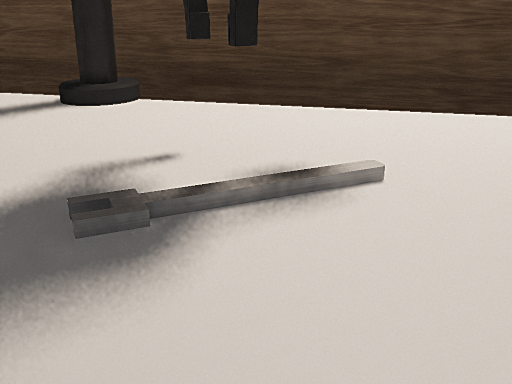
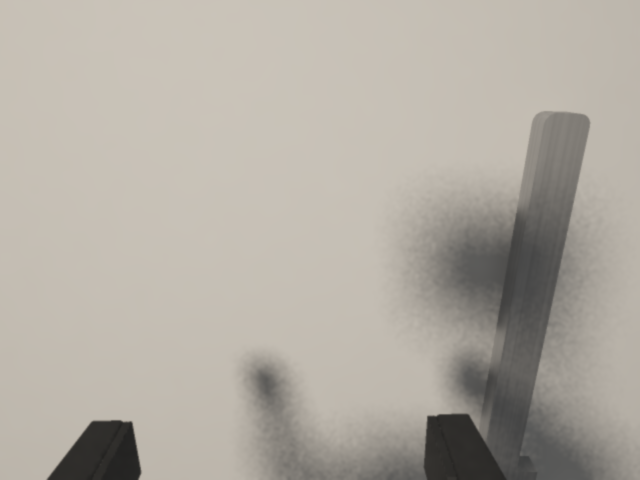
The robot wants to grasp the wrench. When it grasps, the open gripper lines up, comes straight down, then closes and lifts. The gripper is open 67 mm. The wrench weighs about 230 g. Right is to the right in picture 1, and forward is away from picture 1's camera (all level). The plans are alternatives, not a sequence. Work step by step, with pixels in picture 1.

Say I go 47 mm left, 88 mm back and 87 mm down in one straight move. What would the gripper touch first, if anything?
Path of the gripper's tip: (218, 41) to (131, 212)
Height above the table: 79 mm to -9 mm
After 106 mm, a finger hits the wrench at (155, 192).
Answer: The wrench

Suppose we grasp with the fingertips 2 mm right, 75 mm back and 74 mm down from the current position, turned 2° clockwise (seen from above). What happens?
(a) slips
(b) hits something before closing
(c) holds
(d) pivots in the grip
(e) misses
Open fingertips: (198, 167) and (239, 200)
Their height above the table: 5 mm
Way in: clear.
The fingers overlap it by 4 mm from their tips.
Width at the pads: 14 mm
Once gripped, the pads press on it head-on.
Weight: about 230 g
Center of mass: (229, 192), 0 mm horizontally from the middle of where it's gripped
The pads can hold that.
Answer: c

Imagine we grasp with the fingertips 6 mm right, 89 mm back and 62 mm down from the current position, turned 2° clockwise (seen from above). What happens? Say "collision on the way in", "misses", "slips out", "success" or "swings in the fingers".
Open fingertips: (202, 155) and (247, 188)
Their height above the table: 17 mm
Way in: clear.
Between the pads: nothing. They close 8 mm short of it.
Answer: misses

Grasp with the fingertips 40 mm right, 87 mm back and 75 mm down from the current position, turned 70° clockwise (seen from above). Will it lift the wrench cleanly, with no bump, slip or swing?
Open fingertips: (241, 207) and (319, 177)
Their height above the table: 3 mm
Way in: a finger hits the wrench at (330, 171).
Answer: No.

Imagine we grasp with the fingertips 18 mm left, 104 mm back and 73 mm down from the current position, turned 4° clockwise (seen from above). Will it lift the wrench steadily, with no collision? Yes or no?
Open fingertips: (162, 180) and (194, 221)
Their height above the table: 6 mm
Way in: clear.
The fingers overlap it by 3 mm from their tips.
Width at the pads: 15 mm
Once gripped, the pads press on it head-on.
Weight: about 230 g
Center of mass: (229, 192), 30 mm horizontally from the middle of where it's gripped
The pads can hold that.
Answer: Yes
